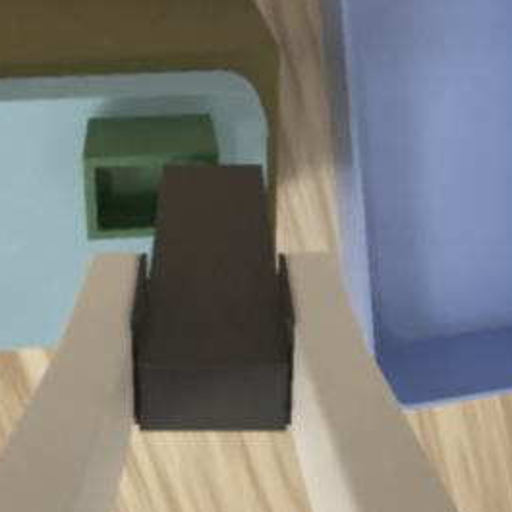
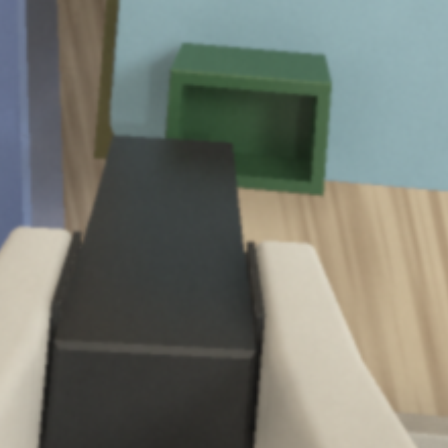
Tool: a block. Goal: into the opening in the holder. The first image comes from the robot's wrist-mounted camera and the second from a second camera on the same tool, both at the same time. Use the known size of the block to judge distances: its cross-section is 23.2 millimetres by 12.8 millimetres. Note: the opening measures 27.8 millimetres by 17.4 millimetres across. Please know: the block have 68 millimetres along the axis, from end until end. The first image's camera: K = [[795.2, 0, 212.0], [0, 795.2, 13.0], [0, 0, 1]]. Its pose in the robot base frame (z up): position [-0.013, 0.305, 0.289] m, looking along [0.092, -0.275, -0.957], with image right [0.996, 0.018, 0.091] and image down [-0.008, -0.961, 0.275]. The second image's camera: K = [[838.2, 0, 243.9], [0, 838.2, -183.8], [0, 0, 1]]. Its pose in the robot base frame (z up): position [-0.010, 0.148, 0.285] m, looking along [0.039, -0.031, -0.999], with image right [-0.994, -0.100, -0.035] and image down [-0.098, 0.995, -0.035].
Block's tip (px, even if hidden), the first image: (212, 187)
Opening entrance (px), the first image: (152, 196)
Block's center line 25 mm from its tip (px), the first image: (212, 246)
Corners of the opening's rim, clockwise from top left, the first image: (94, 167), (208, 162), (209, 225), (97, 231)
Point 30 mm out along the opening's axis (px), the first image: (155, 267)
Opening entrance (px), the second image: (246, 132)
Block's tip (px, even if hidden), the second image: (170, 170)
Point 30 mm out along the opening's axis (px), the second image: (240, 193)
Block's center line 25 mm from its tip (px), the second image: (165, 230)
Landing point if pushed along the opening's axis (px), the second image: (175, 156)
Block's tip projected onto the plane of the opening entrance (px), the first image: (209, 172)
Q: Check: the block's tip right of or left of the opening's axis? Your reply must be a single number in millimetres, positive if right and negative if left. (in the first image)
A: 14.7
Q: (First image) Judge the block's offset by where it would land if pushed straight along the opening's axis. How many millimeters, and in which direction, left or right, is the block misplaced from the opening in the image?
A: 14.7 mm, right
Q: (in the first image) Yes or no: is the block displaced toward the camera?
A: Yes
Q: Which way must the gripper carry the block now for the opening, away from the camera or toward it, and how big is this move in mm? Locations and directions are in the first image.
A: Away from the camera, 4.8 mm.
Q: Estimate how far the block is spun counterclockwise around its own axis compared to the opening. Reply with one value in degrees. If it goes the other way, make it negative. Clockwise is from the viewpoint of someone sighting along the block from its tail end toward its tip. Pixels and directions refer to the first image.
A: 0
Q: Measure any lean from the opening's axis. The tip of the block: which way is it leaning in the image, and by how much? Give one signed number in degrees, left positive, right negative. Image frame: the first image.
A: -5°
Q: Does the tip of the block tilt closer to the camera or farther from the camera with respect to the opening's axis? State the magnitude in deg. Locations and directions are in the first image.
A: 1° farther
